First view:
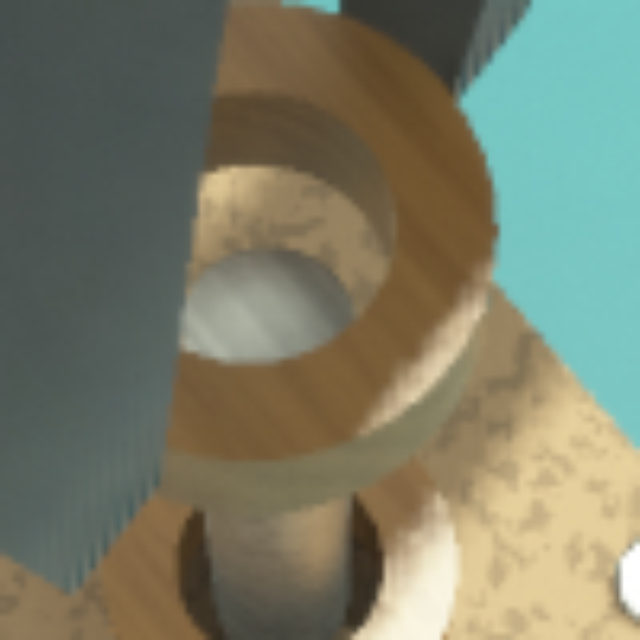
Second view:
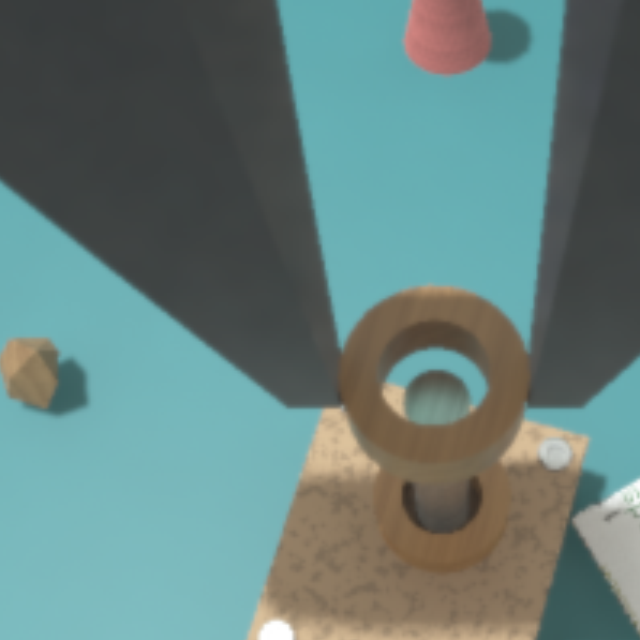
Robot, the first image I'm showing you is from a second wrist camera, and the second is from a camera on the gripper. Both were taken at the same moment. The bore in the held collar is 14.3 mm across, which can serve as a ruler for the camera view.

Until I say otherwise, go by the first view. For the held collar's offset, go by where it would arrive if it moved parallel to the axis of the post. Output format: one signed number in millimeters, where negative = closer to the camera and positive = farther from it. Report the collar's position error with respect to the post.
0.7

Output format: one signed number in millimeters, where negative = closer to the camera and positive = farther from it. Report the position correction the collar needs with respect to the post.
-0.7

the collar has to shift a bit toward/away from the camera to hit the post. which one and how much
toward, 0.7 mm

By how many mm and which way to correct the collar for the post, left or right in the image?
0.6 mm right
